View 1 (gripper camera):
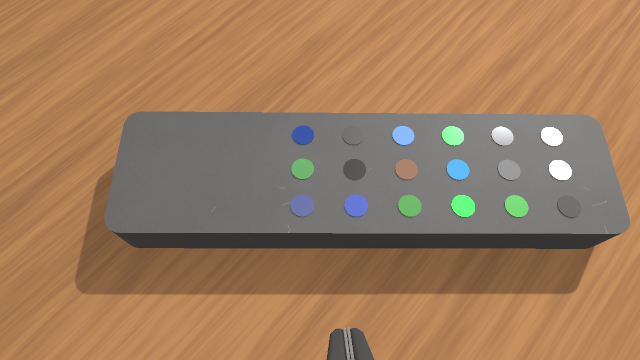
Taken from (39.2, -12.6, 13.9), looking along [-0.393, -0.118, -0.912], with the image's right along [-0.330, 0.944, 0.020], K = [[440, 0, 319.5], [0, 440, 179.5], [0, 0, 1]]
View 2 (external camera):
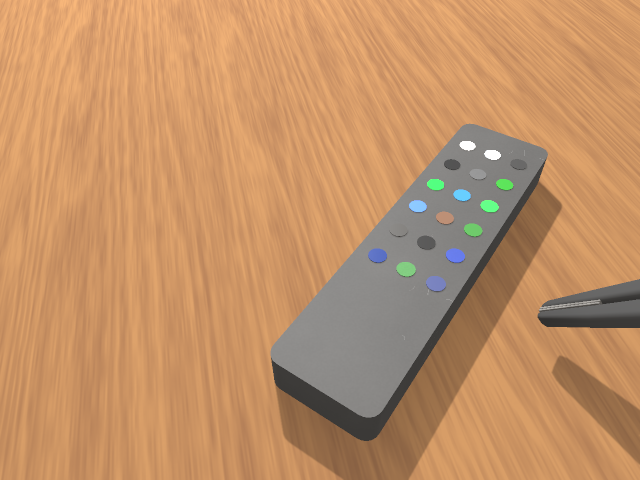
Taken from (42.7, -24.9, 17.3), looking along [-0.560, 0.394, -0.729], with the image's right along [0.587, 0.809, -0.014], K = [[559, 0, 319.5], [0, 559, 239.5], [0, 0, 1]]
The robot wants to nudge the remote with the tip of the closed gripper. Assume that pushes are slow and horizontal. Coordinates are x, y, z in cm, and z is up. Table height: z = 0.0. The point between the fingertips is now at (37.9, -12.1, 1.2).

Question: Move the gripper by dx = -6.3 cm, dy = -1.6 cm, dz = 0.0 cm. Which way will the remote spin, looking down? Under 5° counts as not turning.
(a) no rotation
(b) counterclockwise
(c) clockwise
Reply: c
